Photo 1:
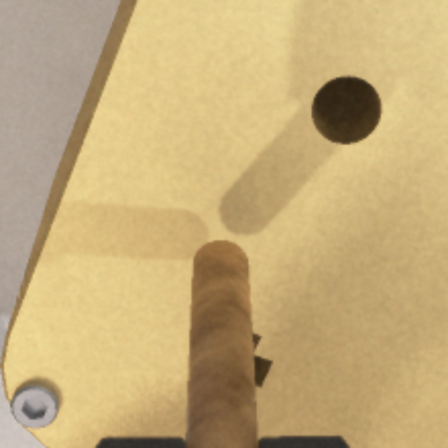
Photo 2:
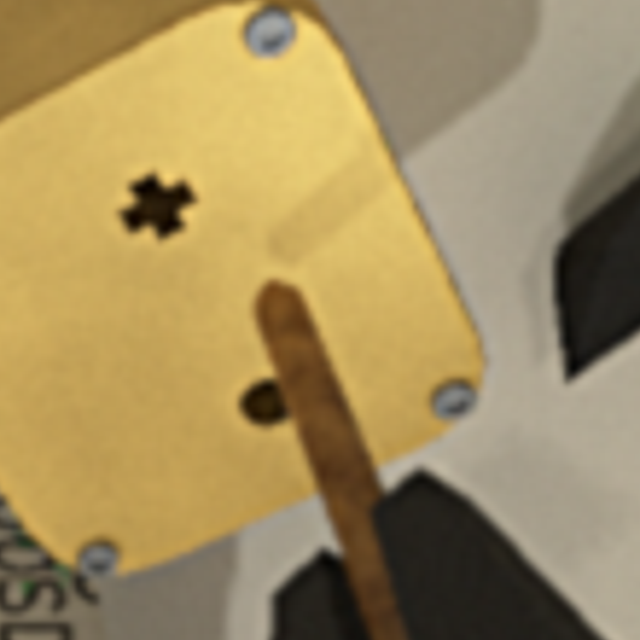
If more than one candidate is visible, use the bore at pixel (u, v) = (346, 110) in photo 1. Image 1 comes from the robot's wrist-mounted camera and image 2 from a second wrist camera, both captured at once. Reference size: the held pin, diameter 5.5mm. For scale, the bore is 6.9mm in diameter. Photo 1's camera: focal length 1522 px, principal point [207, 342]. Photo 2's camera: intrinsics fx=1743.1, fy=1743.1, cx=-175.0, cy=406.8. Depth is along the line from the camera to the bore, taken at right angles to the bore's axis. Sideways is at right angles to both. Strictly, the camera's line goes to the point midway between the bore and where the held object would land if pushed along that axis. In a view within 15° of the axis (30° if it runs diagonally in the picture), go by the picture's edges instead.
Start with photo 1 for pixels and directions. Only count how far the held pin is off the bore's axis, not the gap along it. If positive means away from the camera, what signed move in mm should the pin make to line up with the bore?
-11 mm
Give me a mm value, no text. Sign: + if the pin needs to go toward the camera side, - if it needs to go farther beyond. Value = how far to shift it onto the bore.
11
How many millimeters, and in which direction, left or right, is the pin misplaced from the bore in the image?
14 mm, left
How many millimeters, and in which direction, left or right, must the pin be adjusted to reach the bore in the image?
14 mm, right
